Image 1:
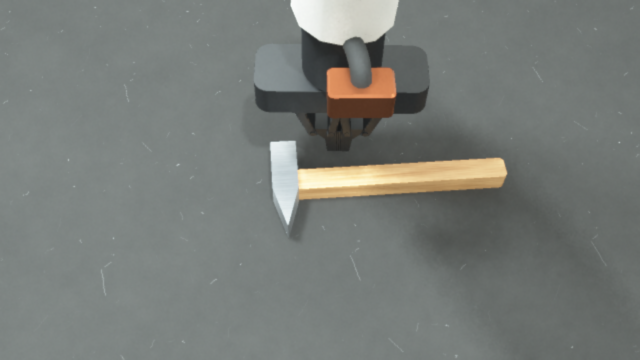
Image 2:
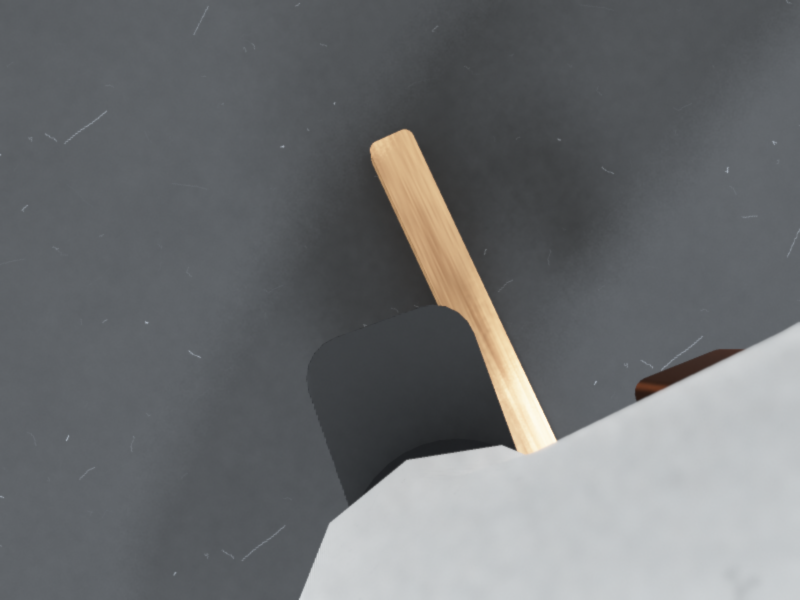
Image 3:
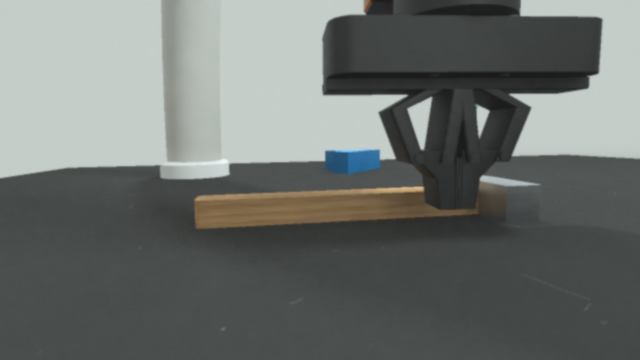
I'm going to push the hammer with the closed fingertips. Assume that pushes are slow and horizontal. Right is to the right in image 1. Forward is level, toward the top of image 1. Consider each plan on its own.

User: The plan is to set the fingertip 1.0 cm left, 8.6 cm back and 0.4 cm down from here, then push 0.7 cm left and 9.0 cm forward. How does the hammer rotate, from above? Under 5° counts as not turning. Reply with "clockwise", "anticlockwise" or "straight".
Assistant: anticlockwise

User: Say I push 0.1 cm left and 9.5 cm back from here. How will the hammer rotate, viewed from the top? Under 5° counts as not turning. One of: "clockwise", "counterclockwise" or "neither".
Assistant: clockwise

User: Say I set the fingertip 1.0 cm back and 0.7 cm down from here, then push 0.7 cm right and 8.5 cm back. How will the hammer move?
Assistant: It slides, and turns clockwise by about 70° (seen from above).

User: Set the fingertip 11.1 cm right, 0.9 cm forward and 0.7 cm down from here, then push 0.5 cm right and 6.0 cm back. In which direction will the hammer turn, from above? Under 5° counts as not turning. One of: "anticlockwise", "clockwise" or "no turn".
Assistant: clockwise

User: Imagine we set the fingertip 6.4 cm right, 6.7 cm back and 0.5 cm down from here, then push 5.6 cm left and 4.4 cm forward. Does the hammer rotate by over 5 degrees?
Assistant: Yes.

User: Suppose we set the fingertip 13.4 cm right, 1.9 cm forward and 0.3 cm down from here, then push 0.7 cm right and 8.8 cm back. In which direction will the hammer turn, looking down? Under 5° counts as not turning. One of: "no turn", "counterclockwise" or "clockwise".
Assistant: clockwise

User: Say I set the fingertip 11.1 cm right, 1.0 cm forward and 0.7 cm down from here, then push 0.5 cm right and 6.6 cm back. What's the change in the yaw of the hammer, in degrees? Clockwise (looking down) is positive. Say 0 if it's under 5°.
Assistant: 18

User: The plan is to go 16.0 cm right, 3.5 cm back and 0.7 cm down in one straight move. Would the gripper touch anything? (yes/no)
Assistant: yes
